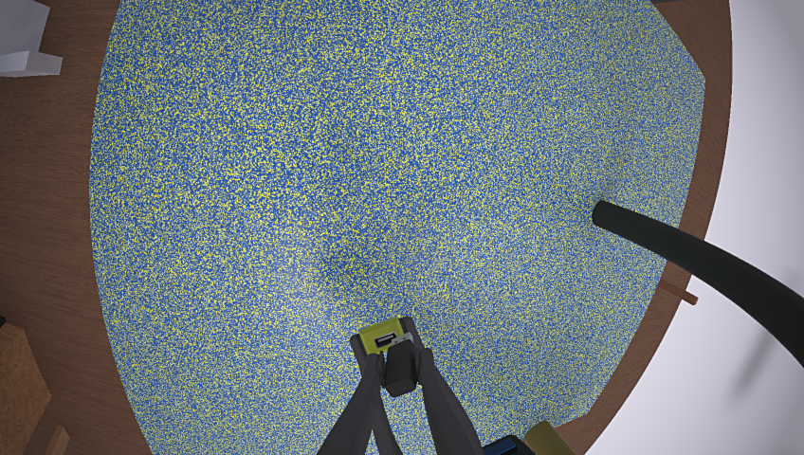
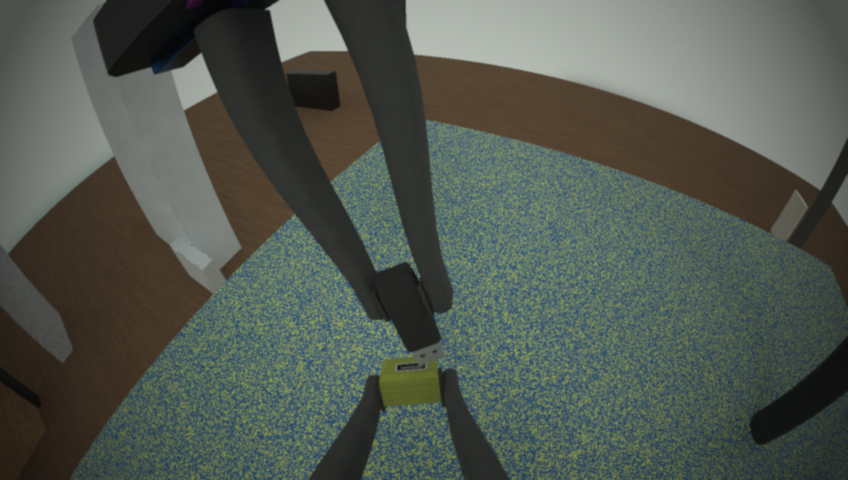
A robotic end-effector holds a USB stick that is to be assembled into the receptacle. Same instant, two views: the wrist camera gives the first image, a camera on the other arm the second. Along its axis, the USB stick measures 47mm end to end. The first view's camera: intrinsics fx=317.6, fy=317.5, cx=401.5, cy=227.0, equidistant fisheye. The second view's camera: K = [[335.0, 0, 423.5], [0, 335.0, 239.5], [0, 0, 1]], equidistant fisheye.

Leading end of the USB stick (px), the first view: (402,338)
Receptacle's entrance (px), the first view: (386,340)
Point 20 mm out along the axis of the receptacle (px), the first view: (386,345)
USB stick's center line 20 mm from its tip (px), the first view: (401,356)
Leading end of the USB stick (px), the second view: (431,358)
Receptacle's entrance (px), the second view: (411,366)
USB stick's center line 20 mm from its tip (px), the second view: (416,327)
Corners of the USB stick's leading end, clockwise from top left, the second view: (417,358), (443,349), (446,356), (419,366)
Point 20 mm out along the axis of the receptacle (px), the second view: (405,326)
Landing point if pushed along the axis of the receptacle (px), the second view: (432,366)
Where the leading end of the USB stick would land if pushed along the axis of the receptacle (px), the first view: (401,337)
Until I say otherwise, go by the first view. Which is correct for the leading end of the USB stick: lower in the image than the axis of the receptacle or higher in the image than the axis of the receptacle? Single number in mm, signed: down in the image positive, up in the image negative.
-2
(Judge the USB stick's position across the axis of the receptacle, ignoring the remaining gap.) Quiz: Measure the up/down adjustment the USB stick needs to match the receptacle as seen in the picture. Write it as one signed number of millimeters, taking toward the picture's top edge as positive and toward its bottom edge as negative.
-2 mm
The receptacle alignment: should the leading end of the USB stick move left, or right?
Left
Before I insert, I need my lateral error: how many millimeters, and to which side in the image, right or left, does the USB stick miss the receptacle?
9 mm, right
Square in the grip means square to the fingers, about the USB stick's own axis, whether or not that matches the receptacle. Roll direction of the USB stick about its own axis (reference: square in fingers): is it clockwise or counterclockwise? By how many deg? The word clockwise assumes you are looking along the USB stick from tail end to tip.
20.1° counterclockwise
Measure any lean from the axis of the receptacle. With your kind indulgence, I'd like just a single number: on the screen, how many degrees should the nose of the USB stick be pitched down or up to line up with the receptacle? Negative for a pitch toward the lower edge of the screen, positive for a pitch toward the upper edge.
-21.0°
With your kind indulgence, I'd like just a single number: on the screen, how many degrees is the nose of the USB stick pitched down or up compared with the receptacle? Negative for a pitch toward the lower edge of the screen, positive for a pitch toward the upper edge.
+21.0°
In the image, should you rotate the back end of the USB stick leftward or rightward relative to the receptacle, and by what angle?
Rightward, 4.6°
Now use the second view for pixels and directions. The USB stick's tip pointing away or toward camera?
away
